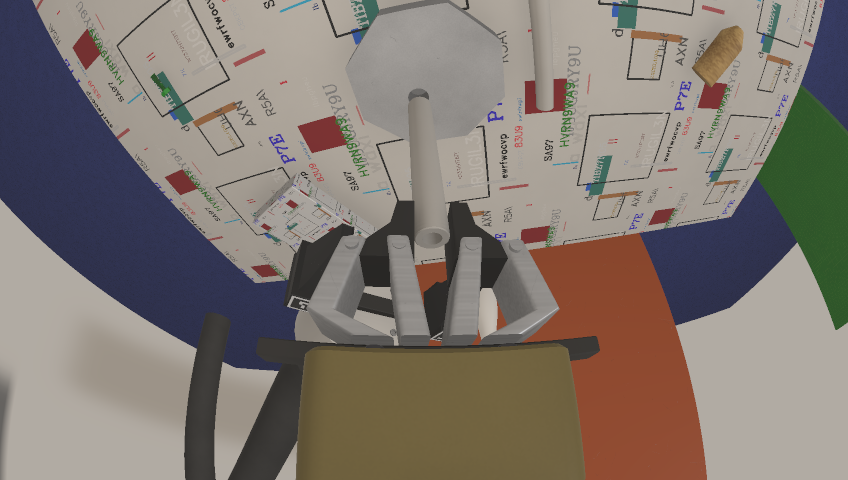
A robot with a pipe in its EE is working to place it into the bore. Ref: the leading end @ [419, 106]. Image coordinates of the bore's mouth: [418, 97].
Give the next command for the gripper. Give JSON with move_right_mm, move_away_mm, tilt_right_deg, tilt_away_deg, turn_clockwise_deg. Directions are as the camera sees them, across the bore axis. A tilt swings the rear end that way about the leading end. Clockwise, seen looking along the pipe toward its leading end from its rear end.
{"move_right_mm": -0.4, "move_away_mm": 7.0, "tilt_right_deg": -2, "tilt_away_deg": 0, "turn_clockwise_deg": 0}
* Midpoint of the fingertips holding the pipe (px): [430, 219]
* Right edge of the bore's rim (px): [429, 97]
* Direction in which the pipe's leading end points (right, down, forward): [-0.06, -0.80, 0.59]
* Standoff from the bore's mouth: 24.6 mm
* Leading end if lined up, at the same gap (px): [418, 116]
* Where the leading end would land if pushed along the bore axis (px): [418, 87]
